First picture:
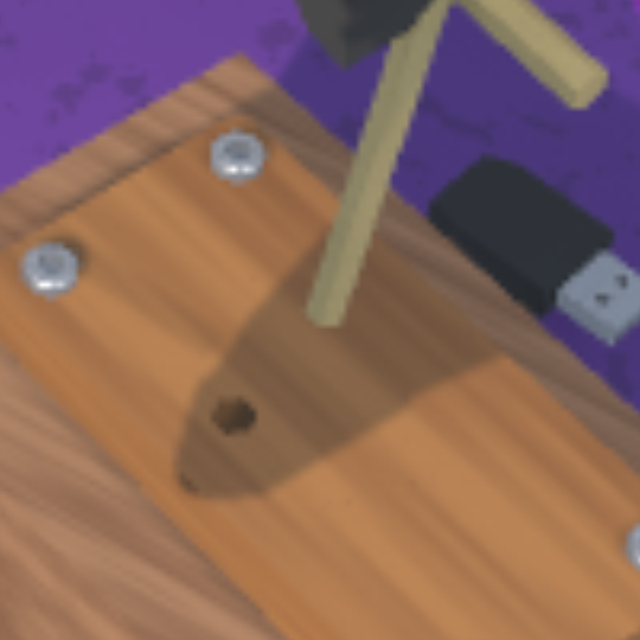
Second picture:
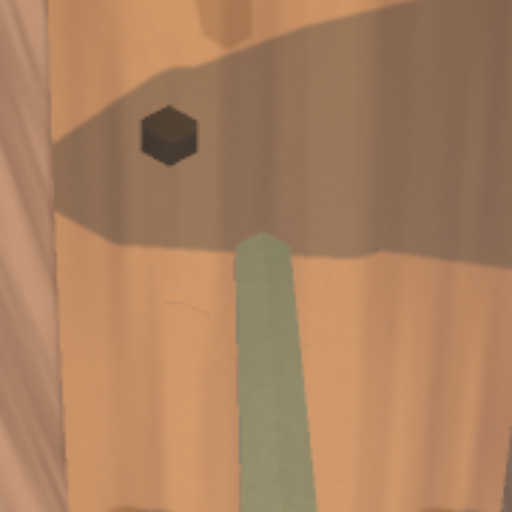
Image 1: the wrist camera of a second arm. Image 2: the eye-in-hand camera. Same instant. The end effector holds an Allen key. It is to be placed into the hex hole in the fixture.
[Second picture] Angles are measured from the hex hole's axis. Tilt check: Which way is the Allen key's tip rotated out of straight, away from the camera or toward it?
The tip is rotated 3° toward the camera.
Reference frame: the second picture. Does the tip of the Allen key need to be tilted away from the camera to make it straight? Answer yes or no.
yes
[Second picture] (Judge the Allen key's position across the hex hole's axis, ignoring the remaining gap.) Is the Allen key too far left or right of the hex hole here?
right
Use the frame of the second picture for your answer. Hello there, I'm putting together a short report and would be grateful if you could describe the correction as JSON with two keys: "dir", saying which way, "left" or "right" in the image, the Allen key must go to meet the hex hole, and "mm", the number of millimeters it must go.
{"dir": "left", "mm": 7.2}
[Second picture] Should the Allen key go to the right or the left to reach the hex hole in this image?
The left
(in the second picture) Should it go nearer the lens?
Yes
